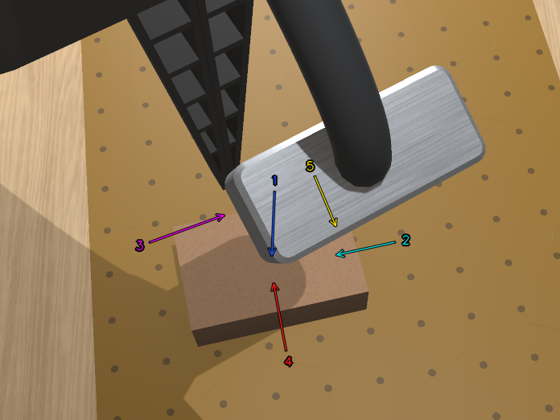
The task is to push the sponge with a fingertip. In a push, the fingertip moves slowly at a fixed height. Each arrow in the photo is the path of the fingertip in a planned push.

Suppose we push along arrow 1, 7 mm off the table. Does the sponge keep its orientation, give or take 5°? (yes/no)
yes
